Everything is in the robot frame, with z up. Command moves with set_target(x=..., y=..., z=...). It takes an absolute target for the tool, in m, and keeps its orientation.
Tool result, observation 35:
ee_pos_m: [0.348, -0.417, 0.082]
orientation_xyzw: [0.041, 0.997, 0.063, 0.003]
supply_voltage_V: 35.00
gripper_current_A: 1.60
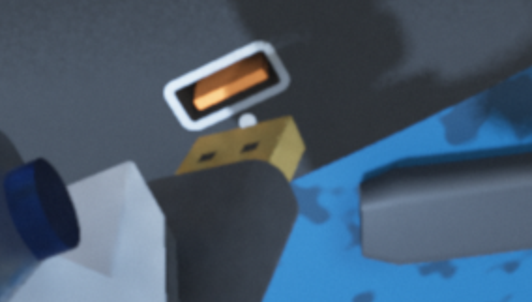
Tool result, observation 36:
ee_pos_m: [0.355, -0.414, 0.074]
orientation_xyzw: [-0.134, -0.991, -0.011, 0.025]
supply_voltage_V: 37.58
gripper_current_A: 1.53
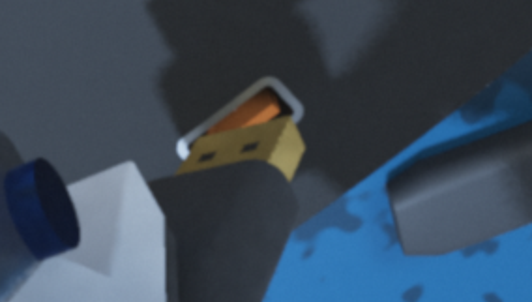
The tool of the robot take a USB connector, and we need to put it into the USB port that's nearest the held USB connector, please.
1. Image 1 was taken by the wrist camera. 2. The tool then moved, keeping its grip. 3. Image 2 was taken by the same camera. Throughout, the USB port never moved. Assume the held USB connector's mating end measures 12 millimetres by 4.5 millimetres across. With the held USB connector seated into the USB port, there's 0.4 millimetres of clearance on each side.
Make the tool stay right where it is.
set_target(x=0.355, y=-0.414, z=0.074)
